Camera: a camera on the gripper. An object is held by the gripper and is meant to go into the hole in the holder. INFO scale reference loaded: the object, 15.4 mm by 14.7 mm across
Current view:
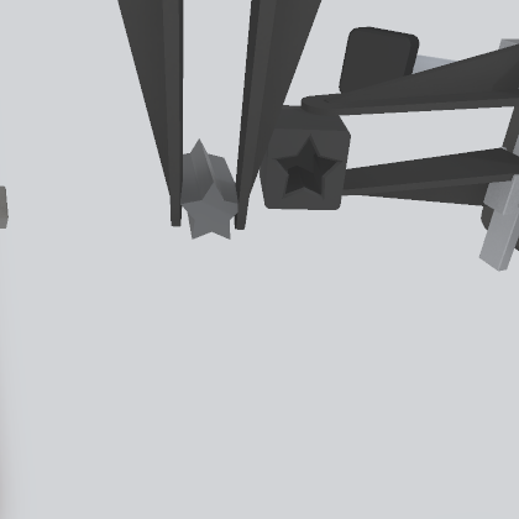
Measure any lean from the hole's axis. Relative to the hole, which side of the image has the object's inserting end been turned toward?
Left

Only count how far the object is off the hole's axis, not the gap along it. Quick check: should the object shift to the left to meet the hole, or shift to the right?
It should shift to the right.

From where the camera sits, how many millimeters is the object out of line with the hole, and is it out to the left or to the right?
32.6 mm, to the left

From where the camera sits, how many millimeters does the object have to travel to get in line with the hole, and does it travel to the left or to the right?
32.6 mm, to the right

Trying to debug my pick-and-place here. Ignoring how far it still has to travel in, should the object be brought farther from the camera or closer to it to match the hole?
Farther

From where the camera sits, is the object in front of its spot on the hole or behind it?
in front

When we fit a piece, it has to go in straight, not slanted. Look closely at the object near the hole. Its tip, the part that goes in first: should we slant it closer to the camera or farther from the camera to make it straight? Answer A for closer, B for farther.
A

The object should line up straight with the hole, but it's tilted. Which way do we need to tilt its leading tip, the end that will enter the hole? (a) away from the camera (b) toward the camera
b

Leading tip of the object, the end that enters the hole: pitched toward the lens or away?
Away
